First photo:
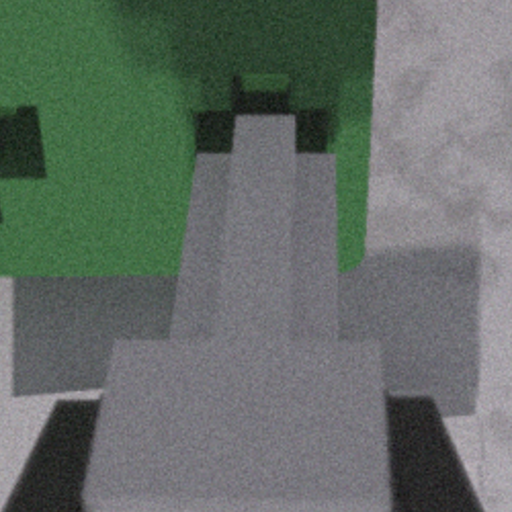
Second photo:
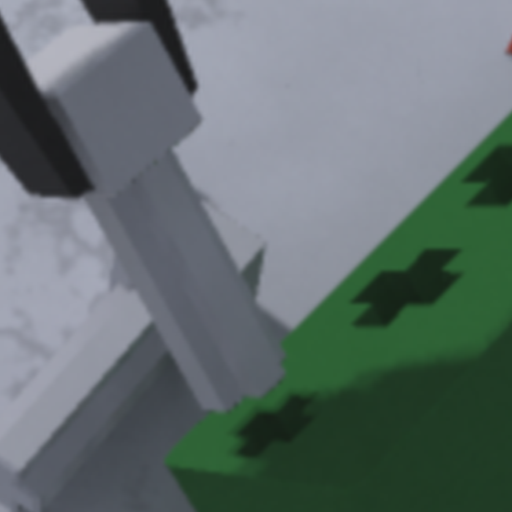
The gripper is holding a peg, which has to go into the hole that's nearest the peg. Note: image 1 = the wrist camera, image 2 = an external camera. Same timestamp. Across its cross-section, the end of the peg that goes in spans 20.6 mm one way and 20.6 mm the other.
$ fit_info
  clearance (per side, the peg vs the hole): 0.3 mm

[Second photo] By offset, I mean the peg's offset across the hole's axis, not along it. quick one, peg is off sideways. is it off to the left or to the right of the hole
to the left

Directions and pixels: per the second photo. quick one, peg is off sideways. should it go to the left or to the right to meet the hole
to the right

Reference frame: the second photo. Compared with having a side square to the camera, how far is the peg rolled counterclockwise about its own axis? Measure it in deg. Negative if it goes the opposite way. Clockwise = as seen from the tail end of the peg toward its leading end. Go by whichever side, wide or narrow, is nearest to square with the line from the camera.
30.6

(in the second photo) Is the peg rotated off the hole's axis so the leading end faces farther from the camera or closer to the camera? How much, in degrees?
0.2° closer
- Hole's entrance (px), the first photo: (260, 140)
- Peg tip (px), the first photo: (266, 176)
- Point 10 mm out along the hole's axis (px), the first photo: (260, 172)
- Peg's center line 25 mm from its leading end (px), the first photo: (260, 267)
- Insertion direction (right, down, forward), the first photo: [0.01, -0.68, 0.73]
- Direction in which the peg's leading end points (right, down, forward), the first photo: [0.04, -0.67, 0.74]
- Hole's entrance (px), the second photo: (273, 422)
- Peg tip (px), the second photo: (246, 386)
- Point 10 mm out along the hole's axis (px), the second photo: (251, 387)
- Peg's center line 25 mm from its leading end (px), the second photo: (195, 294)
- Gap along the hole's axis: 11 mm
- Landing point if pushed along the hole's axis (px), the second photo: (270, 425)
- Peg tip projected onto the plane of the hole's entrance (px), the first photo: (266, 139)

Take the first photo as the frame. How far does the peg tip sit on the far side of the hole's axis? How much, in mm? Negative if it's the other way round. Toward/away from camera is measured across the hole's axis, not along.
0
